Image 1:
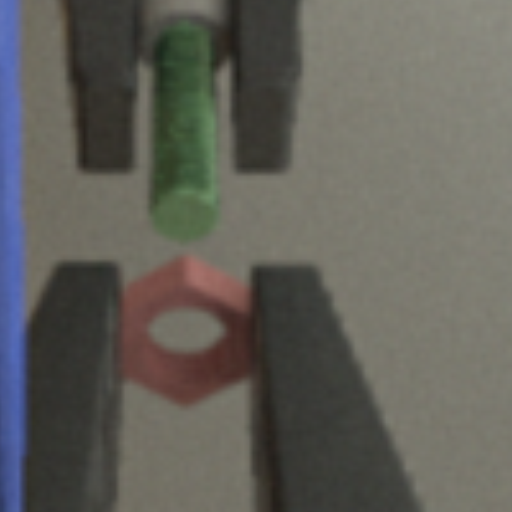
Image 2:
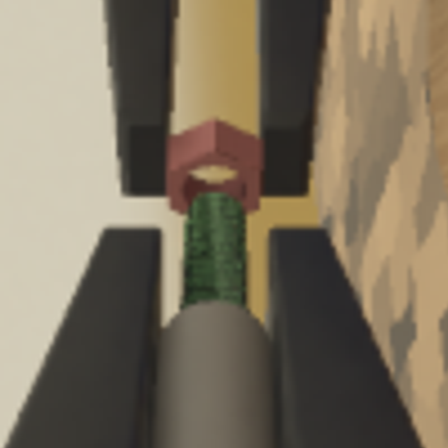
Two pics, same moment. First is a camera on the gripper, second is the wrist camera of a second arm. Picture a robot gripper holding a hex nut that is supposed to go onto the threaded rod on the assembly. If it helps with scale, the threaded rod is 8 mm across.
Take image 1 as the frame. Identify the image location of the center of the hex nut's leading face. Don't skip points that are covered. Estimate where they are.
(186, 315)

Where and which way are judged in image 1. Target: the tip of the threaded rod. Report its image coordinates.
(184, 218)

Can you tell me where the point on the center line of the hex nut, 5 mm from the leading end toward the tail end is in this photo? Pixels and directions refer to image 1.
(185, 338)

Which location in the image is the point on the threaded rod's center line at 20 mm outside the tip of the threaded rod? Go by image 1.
(184, 351)

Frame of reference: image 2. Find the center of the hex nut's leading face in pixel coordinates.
(214, 191)

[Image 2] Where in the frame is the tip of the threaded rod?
(215, 218)

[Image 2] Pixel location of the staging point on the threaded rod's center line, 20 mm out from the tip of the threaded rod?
(215, 156)

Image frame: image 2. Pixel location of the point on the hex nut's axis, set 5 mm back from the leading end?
(214, 166)

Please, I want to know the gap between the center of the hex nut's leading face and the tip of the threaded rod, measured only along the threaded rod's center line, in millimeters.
13 mm

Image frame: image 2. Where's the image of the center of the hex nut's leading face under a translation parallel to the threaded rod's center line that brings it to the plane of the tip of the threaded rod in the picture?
(214, 233)

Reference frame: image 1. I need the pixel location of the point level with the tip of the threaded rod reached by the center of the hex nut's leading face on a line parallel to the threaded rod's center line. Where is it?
(185, 232)

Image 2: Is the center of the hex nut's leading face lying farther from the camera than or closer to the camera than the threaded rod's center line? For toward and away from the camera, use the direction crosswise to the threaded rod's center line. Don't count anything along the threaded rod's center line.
Farther

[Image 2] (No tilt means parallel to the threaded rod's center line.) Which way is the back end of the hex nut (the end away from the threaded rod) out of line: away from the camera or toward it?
Toward it

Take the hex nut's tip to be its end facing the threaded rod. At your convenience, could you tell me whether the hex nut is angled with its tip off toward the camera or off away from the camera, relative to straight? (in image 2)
Away
